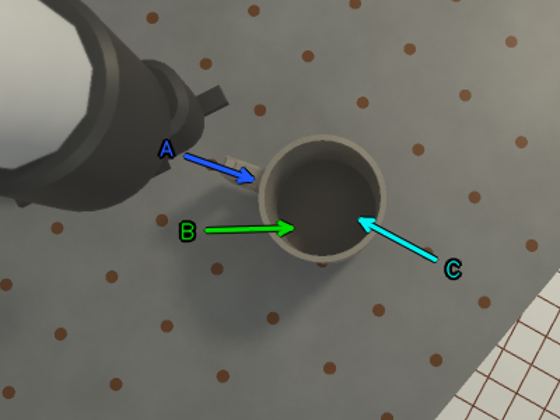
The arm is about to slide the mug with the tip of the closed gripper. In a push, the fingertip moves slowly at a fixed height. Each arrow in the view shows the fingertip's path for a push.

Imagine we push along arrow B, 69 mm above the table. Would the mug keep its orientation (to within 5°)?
No
